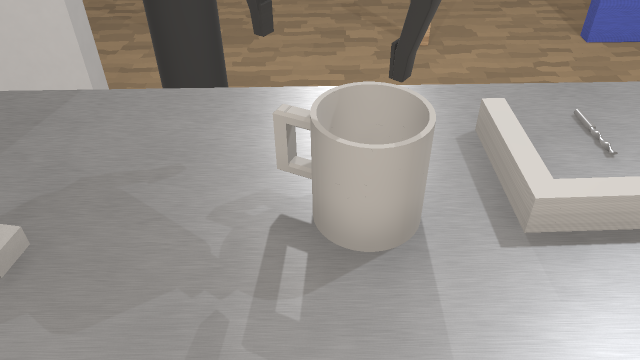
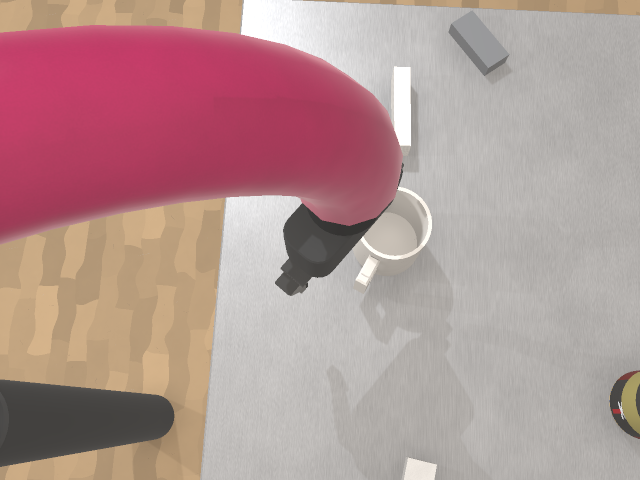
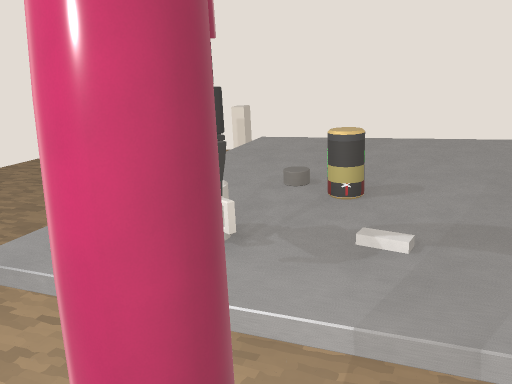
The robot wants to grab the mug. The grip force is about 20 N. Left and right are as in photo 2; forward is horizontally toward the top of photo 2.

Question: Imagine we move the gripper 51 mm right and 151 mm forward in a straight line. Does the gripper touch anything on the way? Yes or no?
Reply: No
